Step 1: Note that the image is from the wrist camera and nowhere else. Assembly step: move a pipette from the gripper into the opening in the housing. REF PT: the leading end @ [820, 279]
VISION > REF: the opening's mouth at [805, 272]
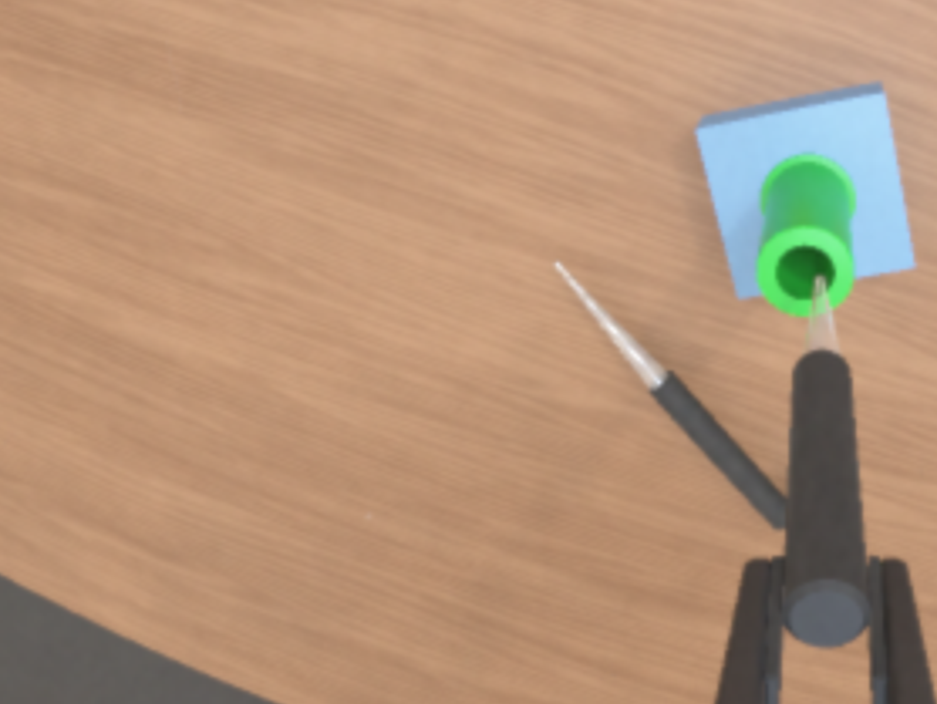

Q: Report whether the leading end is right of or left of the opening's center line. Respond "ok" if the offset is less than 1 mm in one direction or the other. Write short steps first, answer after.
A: Leading end at [820, 279], opening at [805, 272]
Gap along the axis ≈ 6.6 mm
Pushed straight in, it lands at [820, 268]
Its miss has a component of 14.6 px right
Scale that way ≈ 4.28 px/mm
Offset = 14.6 / 4.28 = 3.4 mm
Answer: Right

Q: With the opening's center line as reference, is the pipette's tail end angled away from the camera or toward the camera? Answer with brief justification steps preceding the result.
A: If it were straight, the pipette would be seen about 23° from end-on
It's seen about 20° from end-on
Its tail end leans 23 - 20 = 3° toward the camera, so its leading end points away from the camera
Answer: Toward

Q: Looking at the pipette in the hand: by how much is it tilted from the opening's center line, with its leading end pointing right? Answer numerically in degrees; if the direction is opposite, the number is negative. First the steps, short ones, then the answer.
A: Leading end at [820, 279]
50 mm back along its center line: [821, 372]
If it were straight, that would be at [819, 388]
The difference has a component of 1.6 px right
At about 5.51 px/mm, that's 1.6 / 5.51 = 0.3 mm
Its tail end leans asin(0.3 / 50) = 0° that way
Answer: 0

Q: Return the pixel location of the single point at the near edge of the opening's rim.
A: [805, 244]

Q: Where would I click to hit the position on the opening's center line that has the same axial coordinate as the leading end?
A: [804, 284]
